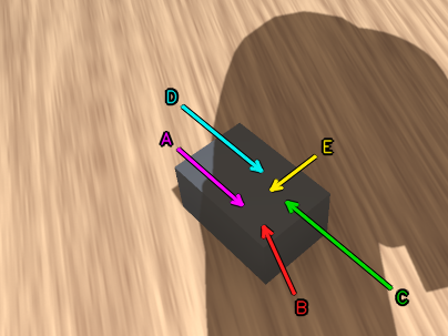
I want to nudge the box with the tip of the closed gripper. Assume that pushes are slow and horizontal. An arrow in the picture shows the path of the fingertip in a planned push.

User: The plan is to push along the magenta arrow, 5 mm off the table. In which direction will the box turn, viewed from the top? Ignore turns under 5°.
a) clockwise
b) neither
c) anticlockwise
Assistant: b
